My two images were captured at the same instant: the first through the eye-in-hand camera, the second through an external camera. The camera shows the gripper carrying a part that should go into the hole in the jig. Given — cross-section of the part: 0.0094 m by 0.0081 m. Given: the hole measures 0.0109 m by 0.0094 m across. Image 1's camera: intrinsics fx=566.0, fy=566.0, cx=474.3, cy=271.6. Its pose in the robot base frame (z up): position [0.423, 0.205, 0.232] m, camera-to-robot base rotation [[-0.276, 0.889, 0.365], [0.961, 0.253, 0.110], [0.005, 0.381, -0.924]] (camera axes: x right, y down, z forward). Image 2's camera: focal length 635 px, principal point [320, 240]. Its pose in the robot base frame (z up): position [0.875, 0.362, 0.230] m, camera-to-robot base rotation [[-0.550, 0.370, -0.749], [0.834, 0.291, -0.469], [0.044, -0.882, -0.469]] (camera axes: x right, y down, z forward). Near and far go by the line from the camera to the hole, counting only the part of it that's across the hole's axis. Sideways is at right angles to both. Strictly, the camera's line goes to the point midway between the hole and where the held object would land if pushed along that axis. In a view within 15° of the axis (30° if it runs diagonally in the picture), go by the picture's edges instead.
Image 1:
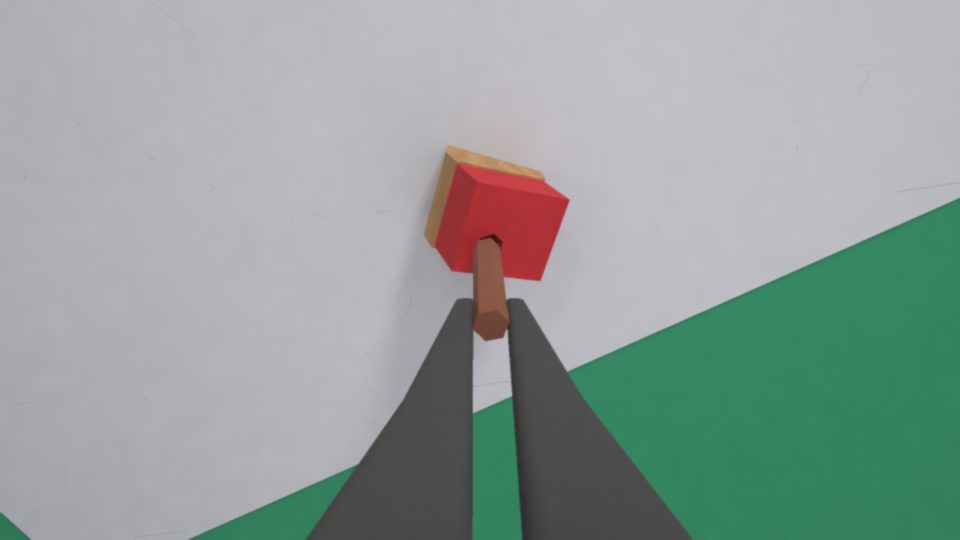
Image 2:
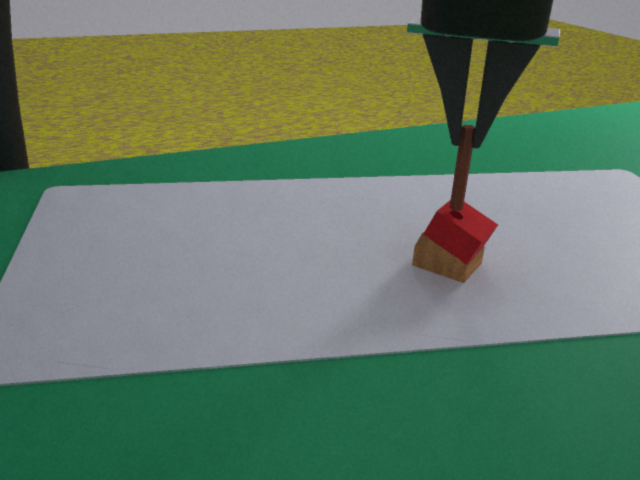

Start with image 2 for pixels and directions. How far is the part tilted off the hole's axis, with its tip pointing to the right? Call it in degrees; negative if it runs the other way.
21
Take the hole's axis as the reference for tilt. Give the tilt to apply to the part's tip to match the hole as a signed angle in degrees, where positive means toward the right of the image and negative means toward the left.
-21°
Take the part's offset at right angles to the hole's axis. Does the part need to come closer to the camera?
Yes.
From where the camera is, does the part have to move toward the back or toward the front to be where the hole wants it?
front
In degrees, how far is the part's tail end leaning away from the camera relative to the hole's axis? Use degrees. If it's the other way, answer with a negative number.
4
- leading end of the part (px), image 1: [486, 250]
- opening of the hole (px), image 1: [489, 247]
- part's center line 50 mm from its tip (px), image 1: [490, 312]
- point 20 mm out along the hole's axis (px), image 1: [511, 272]
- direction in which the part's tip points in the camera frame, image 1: [0.00, -0.36, 0.93]
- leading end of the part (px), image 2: [456, 208]
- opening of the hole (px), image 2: [456, 214]
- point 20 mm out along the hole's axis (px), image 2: [470, 192]
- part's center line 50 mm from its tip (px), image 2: [466, 138]
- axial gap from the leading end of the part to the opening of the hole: 3.9 mm
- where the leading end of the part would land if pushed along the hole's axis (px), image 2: [453, 212]
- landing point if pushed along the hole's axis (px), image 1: [482, 245]
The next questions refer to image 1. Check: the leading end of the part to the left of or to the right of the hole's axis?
left
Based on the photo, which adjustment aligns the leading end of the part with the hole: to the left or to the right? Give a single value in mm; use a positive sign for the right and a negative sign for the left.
1.4
